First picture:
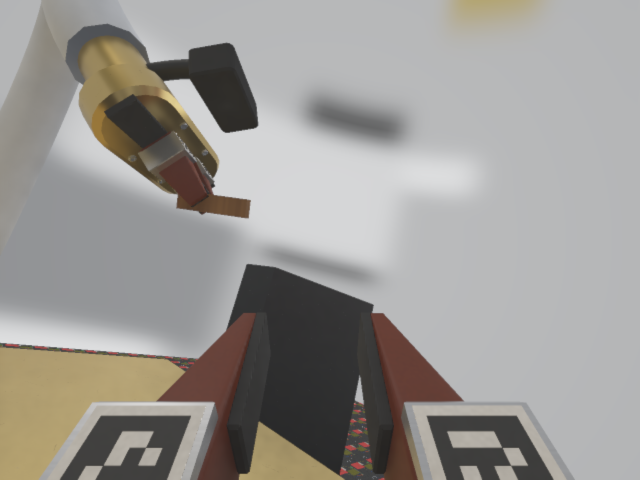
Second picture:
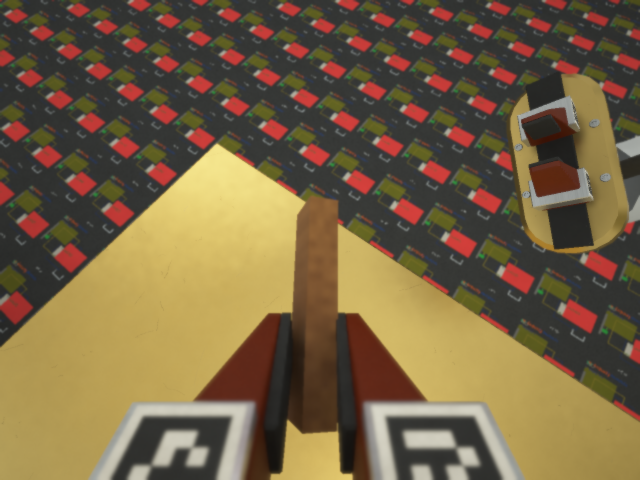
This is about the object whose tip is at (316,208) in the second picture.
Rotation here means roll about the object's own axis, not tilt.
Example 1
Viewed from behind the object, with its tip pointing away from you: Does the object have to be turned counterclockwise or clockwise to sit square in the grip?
counterclockwise
